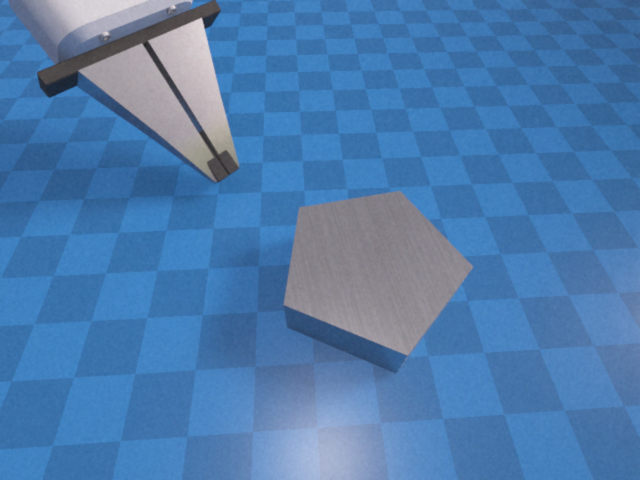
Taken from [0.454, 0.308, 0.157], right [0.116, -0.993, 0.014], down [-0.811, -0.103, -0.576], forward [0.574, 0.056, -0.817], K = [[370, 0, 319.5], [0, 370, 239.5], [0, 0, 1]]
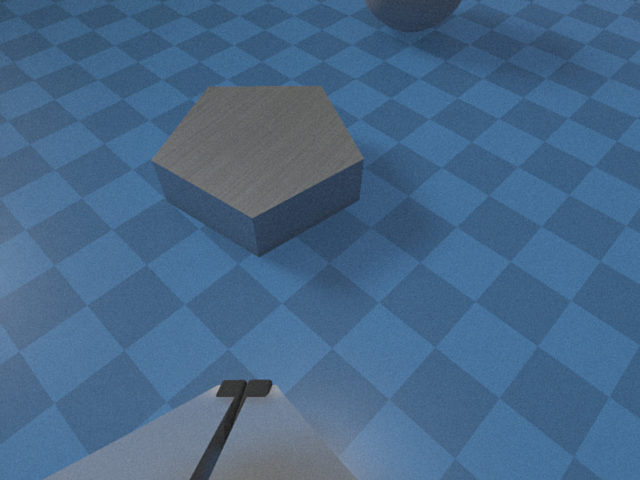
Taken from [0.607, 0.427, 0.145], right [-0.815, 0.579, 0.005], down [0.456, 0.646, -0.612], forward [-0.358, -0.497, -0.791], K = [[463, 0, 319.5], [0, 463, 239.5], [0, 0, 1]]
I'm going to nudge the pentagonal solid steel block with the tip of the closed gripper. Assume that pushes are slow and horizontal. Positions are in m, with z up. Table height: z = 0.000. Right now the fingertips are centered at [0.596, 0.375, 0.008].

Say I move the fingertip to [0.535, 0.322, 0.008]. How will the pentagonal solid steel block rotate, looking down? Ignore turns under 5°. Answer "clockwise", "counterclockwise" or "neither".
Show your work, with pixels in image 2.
The push goes from [247, 390] to [313, 198].
In image 2, it goes mostly up.
The center of mass is at [262, 158]. Projected to the push's height, it's at [263, 165].
The push's line passes right of the center of mass.
Pushing up, right of the center of mass, turns it counterclockwise.
Answer: counterclockwise

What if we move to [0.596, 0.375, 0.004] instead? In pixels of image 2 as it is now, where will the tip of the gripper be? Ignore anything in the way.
[249, 396]
